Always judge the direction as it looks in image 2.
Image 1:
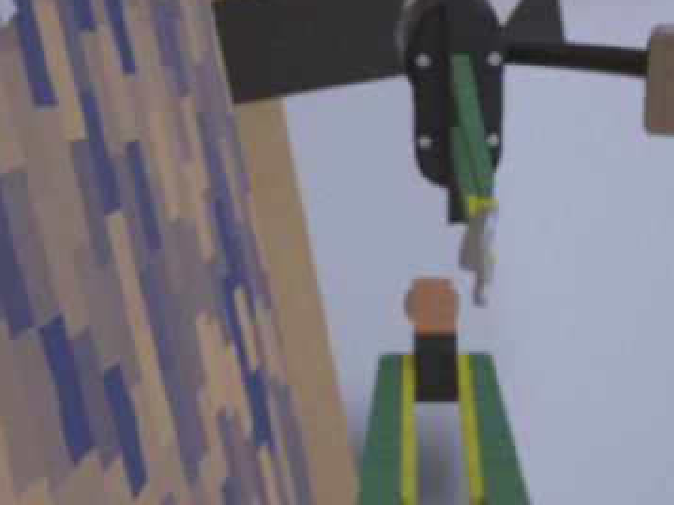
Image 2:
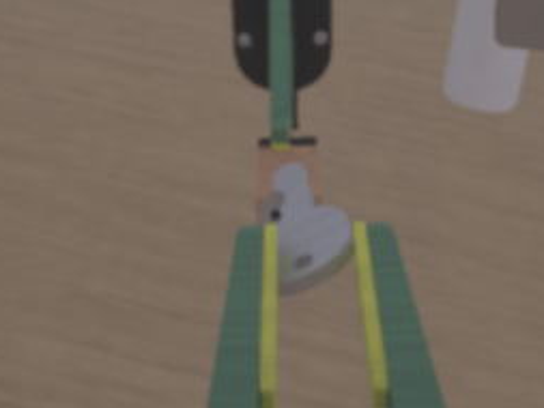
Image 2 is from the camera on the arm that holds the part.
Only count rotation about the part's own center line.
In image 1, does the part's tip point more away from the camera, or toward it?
Toward
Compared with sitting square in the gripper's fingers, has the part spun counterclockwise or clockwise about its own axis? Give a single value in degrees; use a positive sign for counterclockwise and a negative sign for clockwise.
23
